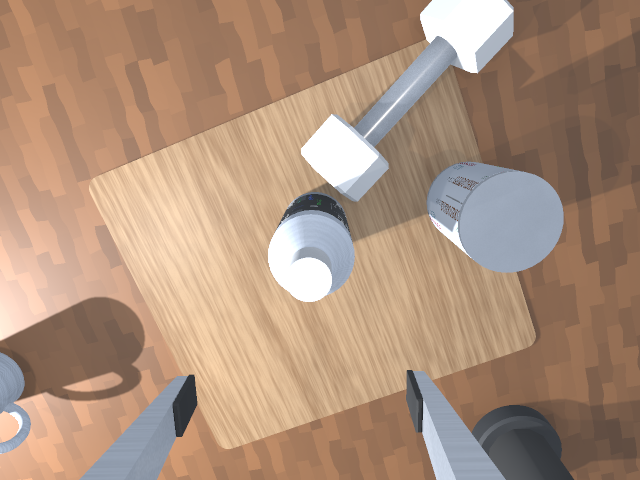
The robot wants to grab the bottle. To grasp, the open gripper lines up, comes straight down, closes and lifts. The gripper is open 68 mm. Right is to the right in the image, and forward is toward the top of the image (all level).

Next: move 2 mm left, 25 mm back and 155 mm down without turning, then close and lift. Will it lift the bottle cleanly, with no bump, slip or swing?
No
